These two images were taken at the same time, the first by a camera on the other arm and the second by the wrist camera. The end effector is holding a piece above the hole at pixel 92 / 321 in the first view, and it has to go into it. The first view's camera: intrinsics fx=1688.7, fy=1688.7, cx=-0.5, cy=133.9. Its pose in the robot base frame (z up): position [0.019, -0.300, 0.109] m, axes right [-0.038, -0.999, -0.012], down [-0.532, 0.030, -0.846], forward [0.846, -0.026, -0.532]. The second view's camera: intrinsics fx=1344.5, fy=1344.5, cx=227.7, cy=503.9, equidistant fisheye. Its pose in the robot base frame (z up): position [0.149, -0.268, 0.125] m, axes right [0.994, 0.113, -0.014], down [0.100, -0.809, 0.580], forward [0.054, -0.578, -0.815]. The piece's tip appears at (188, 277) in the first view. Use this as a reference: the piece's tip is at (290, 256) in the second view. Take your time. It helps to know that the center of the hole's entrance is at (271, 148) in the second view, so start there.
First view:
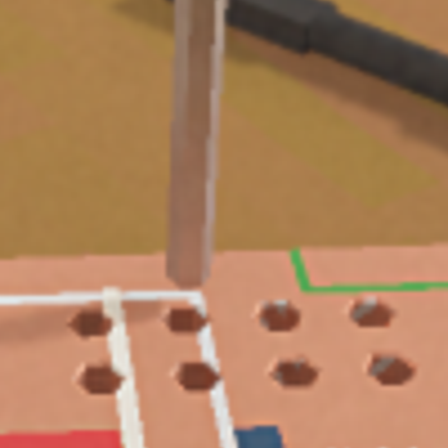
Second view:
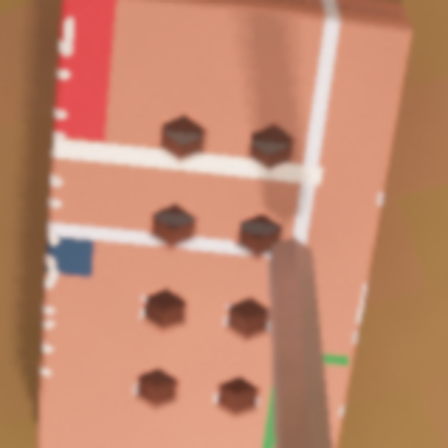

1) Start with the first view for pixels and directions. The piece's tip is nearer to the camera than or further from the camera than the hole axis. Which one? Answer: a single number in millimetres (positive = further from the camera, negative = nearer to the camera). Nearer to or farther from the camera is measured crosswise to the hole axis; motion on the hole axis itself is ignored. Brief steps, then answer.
The first view: tip at (188, 277), hole at (92, 321)
The second view: tip at (290, 256), hole at (271, 148)
Let g be the gap along the axis, d the offset away from the first view's camera, and s the offset to the right in the first view
s ≈ 9.8 mm
In the first view it looks 4.9 mm out along the axis: 0.78 g + 0.62 d - 0.02 s = 4.9
In the second view it looks 1.4 mm across the axis (right is positive): 0.96 d - 0.3 s = 1.4
Solving: g = 2.9 mm, d = 4.5 mm
So: +4.5
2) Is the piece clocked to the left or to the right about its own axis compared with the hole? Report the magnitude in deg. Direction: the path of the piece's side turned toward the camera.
2° left
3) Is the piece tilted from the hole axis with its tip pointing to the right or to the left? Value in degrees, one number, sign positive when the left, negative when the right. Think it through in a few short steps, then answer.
Tip at (188, 277)
30 mm back along its center line: (199, 26)
If it were straight, that would be at (203, 26)
The difference has a component of 4.0 px to the left
At about 10.54 px/mm, that's 4.0 / 10.54 = 0.4 mm
Its back end leans asin(0.4 / 30) = 1° that way, so its tip points to the right
So: -1
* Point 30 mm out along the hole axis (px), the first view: (97, 72)
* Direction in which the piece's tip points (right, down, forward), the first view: [0.02, 0.85, 0.53]
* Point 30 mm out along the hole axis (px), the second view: (277, 278)
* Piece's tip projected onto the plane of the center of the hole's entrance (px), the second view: (289, 244)
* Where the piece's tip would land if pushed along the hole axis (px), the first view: (187, 299)
